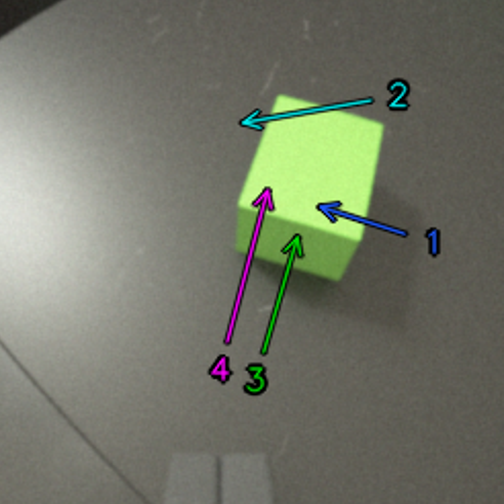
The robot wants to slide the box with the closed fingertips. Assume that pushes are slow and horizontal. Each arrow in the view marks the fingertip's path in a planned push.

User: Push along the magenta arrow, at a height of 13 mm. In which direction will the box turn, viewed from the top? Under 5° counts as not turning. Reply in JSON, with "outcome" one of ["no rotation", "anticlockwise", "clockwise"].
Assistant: {"outcome": "clockwise"}

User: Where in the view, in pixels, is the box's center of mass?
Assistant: (309, 185)
